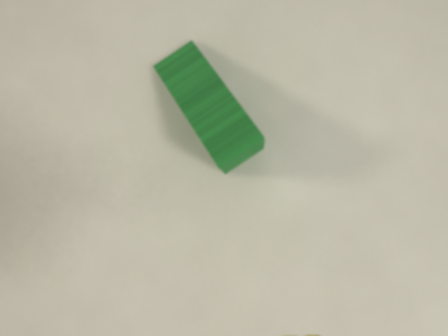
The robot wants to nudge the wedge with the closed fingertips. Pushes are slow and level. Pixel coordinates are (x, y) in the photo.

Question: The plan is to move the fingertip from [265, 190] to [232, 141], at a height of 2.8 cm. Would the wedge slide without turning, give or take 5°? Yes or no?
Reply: Yes

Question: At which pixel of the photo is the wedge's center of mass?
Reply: [217, 119]

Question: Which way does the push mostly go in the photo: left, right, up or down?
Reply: up
